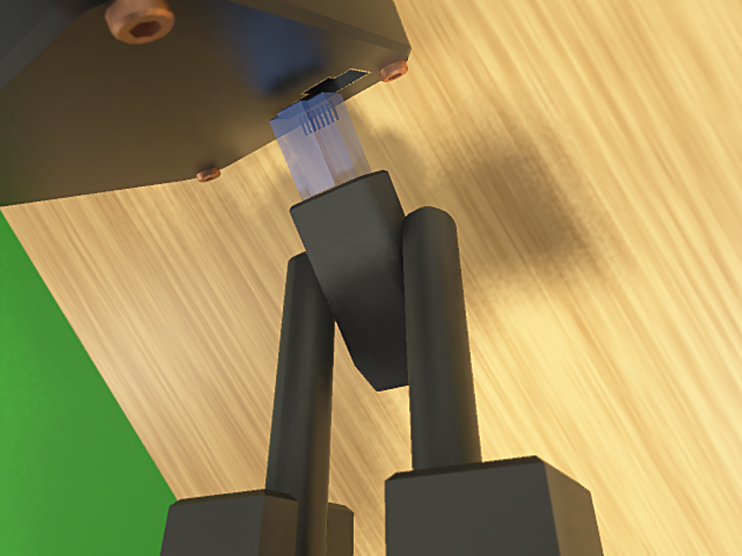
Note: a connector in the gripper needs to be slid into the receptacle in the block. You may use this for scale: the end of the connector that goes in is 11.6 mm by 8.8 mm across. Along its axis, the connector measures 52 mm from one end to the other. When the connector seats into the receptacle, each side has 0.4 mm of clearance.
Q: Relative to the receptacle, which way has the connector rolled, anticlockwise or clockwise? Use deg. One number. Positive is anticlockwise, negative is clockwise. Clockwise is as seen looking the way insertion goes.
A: -3

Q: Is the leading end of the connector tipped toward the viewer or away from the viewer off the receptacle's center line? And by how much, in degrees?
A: 2° toward

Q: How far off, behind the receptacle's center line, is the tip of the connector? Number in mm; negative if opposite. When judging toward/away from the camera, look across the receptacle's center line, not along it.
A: -3.9

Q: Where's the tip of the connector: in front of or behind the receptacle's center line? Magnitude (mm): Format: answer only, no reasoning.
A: 3.9 mm in front

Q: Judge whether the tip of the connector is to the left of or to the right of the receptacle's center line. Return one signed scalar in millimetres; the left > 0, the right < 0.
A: 5.7
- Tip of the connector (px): (304, 106)
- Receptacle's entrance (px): (331, 87)
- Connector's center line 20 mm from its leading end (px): (348, 214)
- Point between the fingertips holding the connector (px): (367, 239)
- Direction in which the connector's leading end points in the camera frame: [-0.37, -0.92, -0.14]
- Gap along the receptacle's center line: 2.2 mm
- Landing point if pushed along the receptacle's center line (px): (299, 94)
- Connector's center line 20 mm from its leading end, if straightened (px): (348, 214)
